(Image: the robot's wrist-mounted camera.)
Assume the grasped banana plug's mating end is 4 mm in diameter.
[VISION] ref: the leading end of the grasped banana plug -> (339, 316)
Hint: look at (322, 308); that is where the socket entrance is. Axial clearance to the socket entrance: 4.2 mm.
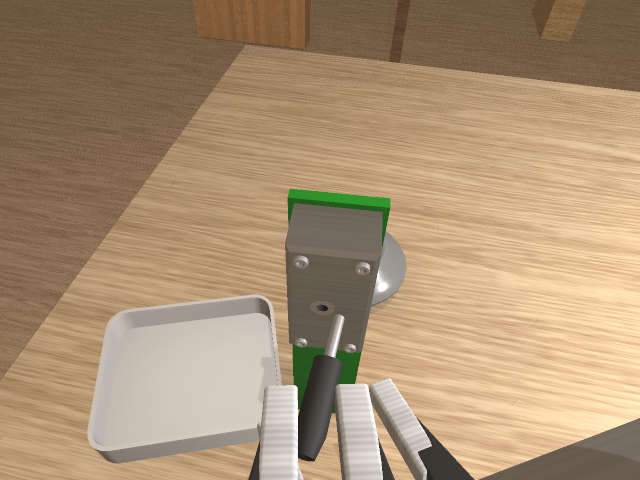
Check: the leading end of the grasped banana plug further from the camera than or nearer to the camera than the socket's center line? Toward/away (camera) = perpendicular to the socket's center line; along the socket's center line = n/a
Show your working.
Tip at (339, 316), socket at (322, 308)
Gap along the axis ≈ 4.2 mm
Pushed straight in, it lands at (340, 306)
Its miss has a component of 3.6 px nearer to the camera
Scale that way ≈ 1.53 px/mm
Offset = 3.6 / 1.53 = 2.4 mm
So: Nearer

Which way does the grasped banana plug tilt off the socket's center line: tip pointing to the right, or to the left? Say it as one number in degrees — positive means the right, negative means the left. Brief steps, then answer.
Tip at (339, 316)
30 mm back along its center line: (319, 396)
If it were straight, that would be at (331, 396)
The difference has a component of 11.8 px to the left
At about 3.15 px/mm, that's 11.8 / 3.15 = 3.7 mm
Its back end leans asin(3.7 / 30) = 7° that way, so its tip points to the right
So: 7

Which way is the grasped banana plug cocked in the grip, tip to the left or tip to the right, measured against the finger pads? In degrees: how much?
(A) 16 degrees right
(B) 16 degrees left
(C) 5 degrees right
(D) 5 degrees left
A

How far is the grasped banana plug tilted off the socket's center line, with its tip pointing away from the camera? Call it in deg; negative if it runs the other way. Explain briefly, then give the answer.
If it were straight, the grasped banana plug would be seen about 57° from end-on
It's seen about 61° from end-on
Its back end leans 61 - 57 = 4° further from the camera, so its tip points nearer to the camera
So: -4

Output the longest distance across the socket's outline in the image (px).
12 px

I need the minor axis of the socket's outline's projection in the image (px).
7 px

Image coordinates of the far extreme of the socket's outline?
(321, 311)

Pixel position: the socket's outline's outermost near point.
(322, 304)

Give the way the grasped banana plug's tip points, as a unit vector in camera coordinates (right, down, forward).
[0.24, -0.75, 0.61]
